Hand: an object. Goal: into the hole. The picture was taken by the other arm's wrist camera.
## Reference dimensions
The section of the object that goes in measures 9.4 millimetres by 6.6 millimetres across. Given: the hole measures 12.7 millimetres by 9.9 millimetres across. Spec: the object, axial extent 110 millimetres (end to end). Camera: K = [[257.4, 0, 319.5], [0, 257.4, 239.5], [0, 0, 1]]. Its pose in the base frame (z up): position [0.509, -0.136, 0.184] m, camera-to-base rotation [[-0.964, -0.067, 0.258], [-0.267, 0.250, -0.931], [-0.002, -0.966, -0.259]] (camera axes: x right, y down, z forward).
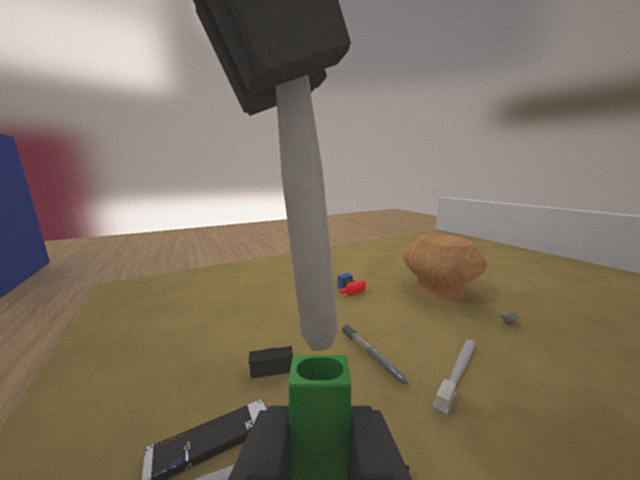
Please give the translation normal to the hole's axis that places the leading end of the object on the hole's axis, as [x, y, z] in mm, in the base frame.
[1.4, -3.9, -0.5]
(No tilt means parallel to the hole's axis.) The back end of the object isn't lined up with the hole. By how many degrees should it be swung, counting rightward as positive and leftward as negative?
+5.8°
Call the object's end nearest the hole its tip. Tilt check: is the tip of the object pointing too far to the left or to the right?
right
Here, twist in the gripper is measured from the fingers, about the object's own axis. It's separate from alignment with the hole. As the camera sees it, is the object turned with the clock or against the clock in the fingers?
with
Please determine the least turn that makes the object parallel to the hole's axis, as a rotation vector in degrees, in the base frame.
[3, -5, -1]
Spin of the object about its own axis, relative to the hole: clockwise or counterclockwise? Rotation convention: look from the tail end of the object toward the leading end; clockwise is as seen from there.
counterclockwise
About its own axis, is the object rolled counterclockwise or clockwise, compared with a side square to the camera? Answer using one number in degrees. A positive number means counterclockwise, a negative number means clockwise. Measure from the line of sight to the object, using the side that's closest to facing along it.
+6.2
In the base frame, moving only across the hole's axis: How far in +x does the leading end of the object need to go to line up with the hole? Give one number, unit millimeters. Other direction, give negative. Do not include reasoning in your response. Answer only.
+1.4
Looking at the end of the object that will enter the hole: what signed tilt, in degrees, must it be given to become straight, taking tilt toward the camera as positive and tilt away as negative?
1.8°
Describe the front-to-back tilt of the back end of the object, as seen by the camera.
Leaning toward the camera
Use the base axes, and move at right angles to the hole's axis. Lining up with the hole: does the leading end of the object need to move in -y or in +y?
-y
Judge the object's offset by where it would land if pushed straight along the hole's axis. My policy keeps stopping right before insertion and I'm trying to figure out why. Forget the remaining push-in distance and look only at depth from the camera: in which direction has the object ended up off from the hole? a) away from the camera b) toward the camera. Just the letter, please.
b
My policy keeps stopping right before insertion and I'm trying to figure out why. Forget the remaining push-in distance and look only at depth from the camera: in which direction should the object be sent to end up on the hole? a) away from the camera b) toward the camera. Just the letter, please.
a
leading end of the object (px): (321, 345)
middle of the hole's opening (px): (320, 368)
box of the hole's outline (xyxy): [296, 357, 343, 380]
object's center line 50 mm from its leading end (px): (298, 136)
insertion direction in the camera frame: [0.00, 0.99, 0.13]
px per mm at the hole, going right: 3.7
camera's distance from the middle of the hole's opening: 7.8 cm
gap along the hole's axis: 8.9 mm
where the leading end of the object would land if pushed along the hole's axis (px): (321, 378)
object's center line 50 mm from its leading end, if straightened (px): (321, 136)
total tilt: 6.1°
